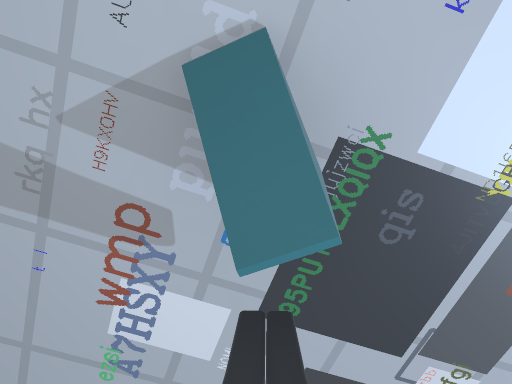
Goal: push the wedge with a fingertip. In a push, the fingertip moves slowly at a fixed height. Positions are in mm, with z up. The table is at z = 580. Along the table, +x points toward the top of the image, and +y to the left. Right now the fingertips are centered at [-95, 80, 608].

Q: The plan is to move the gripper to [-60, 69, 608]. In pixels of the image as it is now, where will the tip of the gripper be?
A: [317, 219]

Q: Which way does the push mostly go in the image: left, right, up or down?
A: up

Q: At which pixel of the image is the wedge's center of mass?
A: [263, 156]

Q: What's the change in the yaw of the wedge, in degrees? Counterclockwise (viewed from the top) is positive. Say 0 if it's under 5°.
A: 16
